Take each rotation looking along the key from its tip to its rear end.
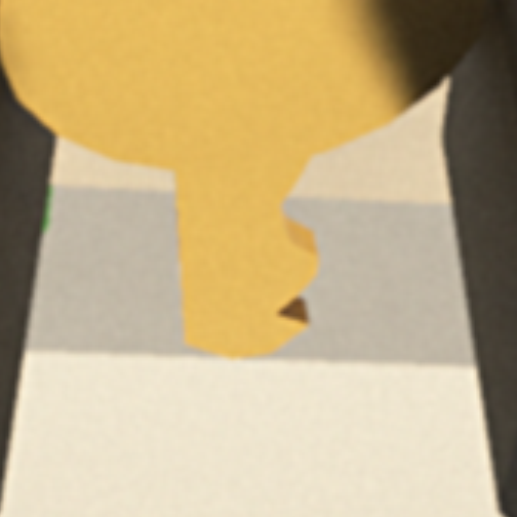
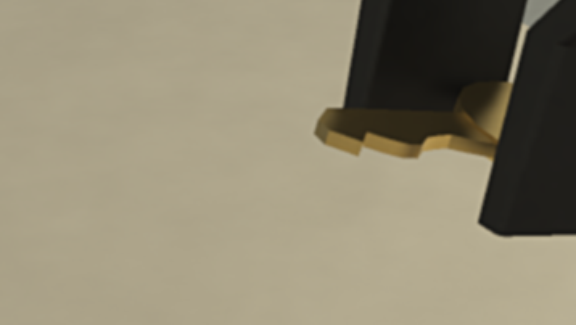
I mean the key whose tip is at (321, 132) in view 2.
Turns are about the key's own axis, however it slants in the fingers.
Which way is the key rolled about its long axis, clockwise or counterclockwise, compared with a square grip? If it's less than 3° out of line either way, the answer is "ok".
clockwise
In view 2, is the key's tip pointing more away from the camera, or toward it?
toward
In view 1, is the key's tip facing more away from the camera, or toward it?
away
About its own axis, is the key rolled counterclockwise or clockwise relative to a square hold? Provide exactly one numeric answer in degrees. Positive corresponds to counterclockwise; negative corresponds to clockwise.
-9
